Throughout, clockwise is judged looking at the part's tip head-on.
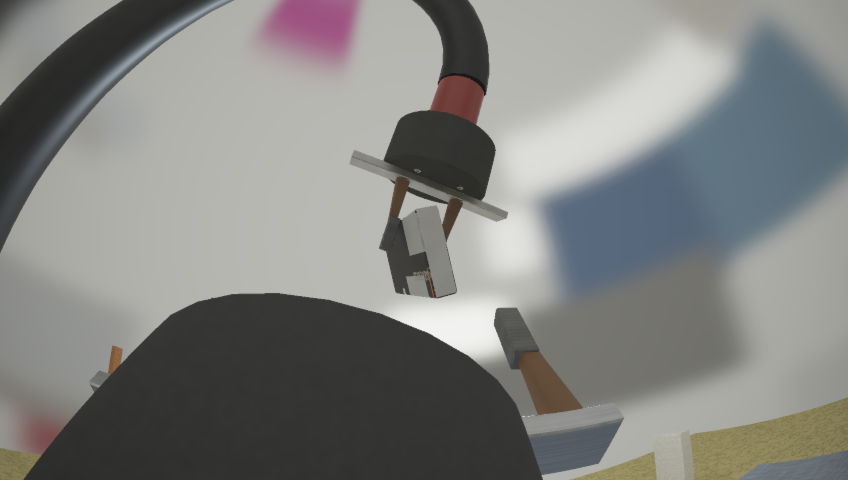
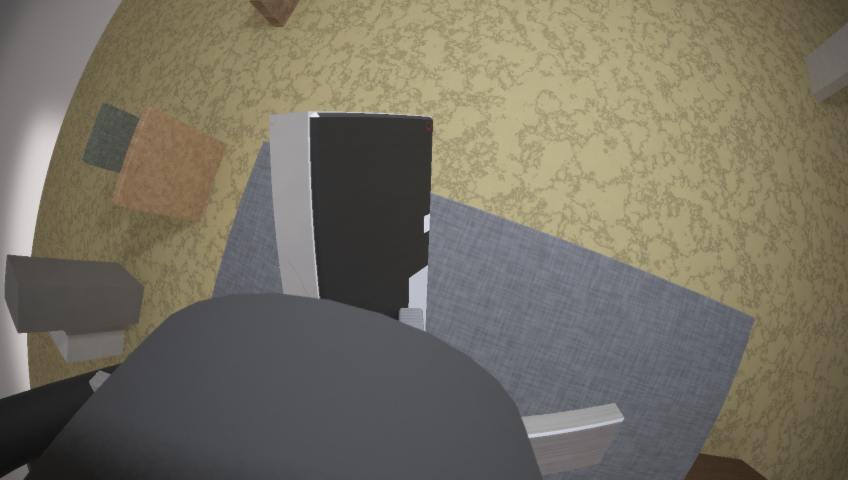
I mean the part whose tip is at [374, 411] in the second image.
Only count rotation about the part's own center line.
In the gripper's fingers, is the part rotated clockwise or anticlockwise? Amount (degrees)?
31° anticlockwise
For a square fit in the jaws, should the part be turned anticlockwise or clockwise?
Clockwise
